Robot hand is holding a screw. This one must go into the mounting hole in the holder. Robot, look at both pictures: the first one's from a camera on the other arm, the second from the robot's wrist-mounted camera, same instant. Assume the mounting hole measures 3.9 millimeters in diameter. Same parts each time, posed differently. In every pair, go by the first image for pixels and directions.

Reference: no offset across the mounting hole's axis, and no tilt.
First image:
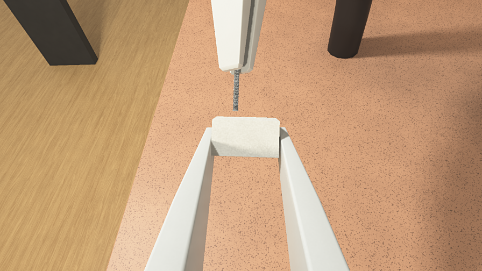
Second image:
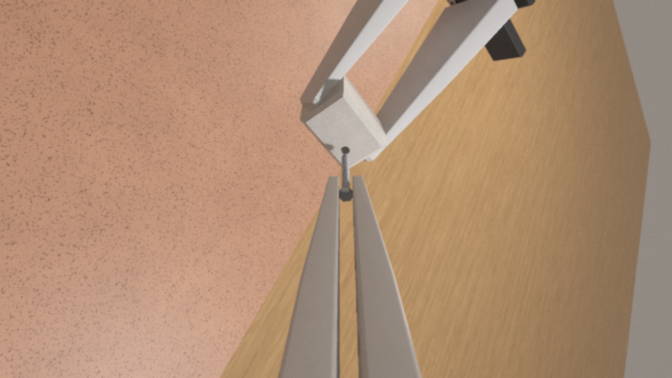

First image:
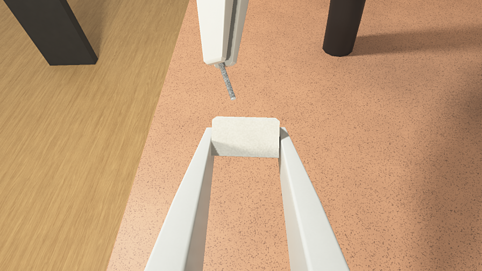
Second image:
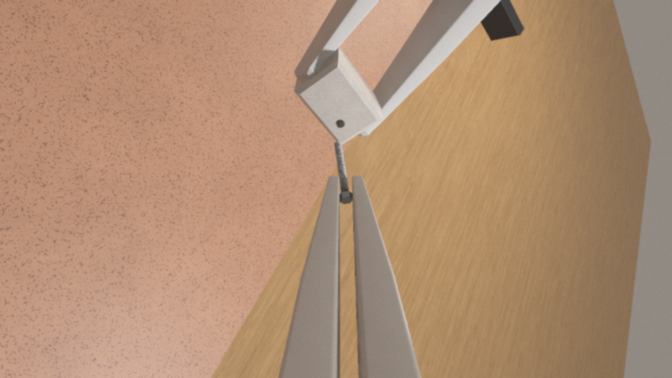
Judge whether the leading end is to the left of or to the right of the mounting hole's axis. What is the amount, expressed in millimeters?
1.2 mm left

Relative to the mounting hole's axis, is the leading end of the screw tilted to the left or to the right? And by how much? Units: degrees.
20.7° right

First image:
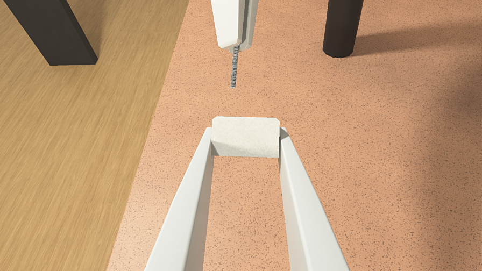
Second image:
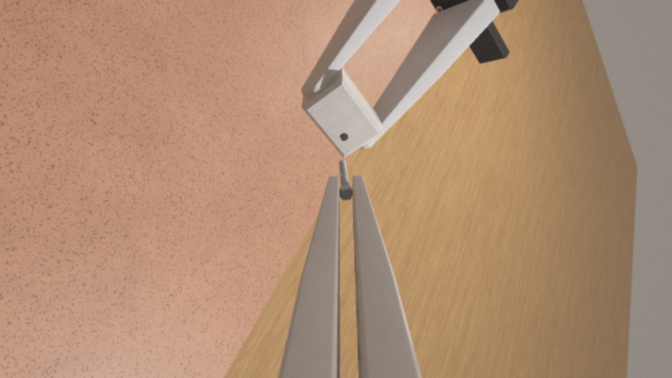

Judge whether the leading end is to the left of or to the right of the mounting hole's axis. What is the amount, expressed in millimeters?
1.7 mm left

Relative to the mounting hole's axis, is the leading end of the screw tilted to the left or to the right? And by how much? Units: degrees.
2.2° left

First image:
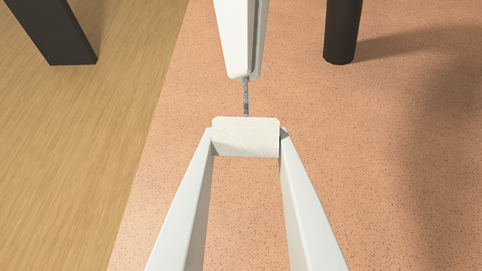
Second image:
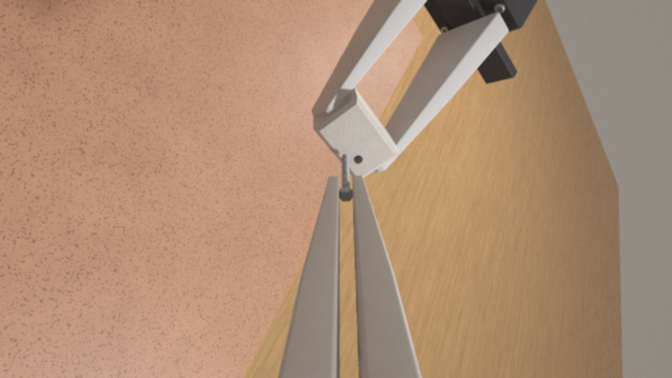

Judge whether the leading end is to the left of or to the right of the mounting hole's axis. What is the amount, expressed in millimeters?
5.7 mm right

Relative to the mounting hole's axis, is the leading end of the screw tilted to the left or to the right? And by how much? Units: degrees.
3.6° right

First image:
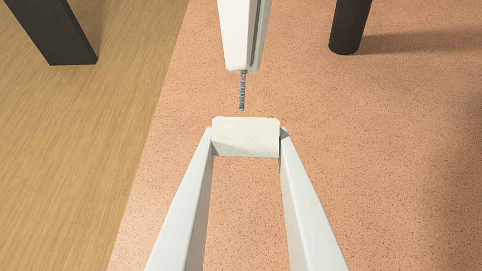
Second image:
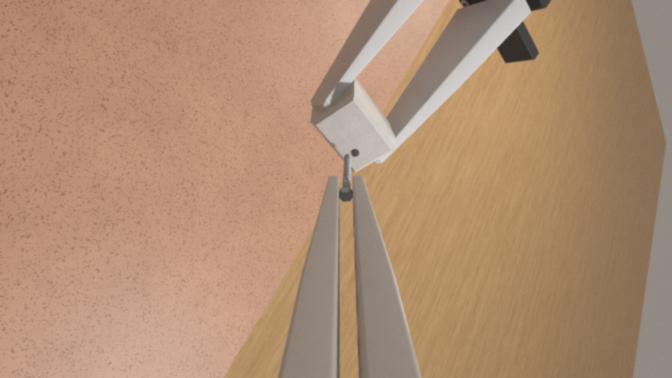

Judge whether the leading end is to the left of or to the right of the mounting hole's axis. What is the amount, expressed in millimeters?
3.1 mm right

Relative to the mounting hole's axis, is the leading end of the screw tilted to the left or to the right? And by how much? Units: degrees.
0.6° left
